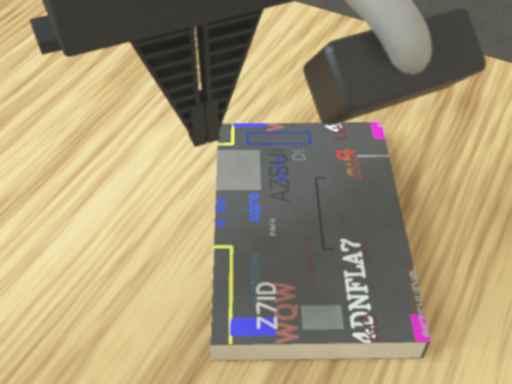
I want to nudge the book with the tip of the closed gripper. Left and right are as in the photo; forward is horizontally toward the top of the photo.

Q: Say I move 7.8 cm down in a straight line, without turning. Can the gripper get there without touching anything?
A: Yes.
